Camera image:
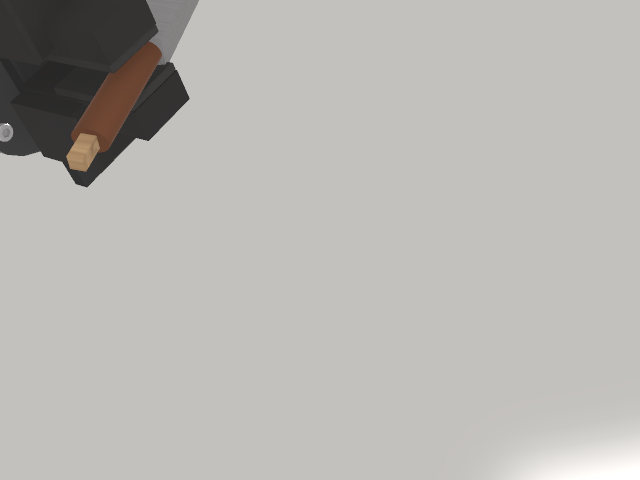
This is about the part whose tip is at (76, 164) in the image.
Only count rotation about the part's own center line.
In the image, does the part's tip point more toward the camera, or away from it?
toward
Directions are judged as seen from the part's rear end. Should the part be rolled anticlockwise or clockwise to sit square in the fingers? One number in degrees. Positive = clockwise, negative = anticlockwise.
15
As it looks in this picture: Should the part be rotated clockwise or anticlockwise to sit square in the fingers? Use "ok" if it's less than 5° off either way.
anticlockwise
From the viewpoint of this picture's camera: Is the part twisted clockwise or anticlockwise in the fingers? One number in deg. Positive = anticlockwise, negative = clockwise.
-15
